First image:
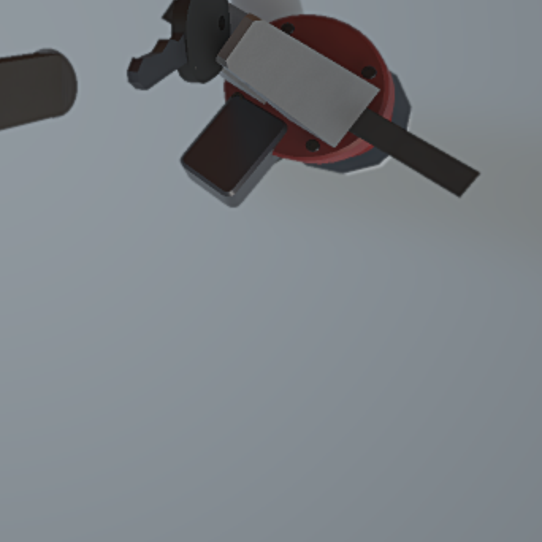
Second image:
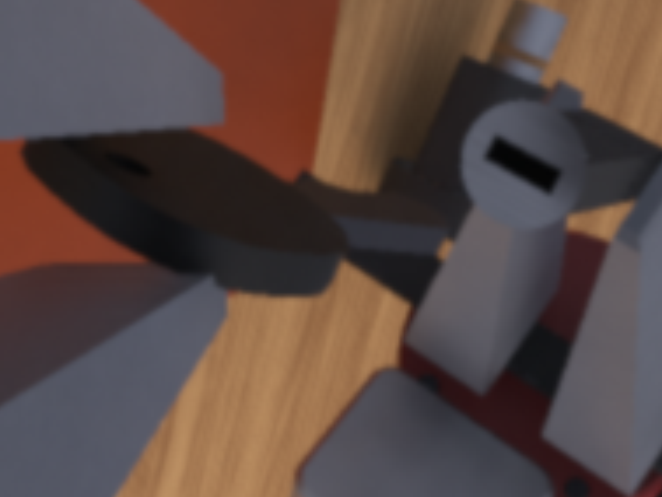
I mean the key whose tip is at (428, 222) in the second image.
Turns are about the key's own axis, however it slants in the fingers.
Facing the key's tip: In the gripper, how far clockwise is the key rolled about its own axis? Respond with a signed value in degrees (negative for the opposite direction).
-27
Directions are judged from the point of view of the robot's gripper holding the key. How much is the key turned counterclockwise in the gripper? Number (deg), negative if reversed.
-27
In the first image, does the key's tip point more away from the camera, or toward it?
Toward
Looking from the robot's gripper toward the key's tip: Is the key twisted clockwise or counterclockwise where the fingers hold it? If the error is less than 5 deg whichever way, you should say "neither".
Clockwise
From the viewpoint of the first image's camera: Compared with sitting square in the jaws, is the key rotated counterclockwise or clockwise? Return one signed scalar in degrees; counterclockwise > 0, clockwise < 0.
27
